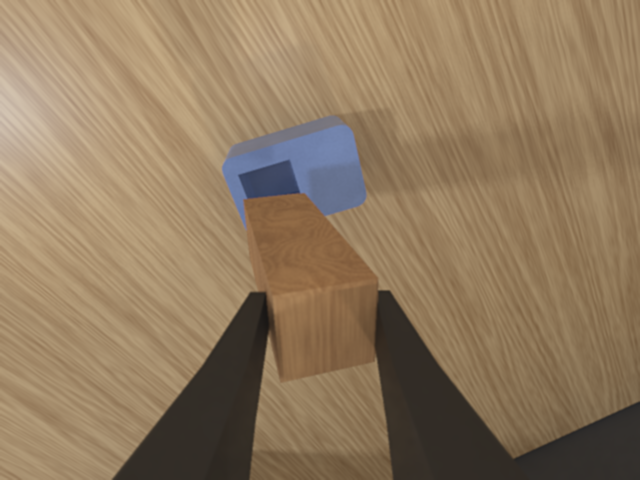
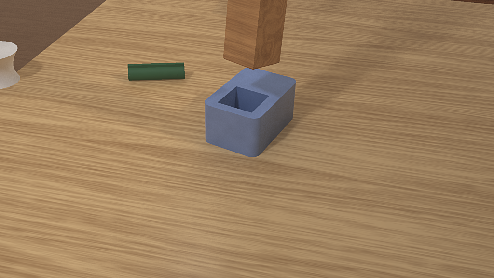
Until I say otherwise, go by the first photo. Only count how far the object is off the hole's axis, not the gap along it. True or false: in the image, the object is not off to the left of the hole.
True
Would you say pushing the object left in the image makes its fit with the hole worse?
No
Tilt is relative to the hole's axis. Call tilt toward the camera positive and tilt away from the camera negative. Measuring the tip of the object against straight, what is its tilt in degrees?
-4°
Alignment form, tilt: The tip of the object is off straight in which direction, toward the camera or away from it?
The tip is off straight by 4° away from the camera.
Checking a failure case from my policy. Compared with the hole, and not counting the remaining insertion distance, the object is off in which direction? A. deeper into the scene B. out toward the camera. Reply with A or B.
A
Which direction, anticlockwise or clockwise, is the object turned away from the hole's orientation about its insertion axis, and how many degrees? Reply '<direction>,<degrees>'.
clockwise,14
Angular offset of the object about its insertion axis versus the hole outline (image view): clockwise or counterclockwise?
clockwise
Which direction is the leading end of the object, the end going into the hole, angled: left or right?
left
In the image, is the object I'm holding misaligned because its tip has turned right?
No
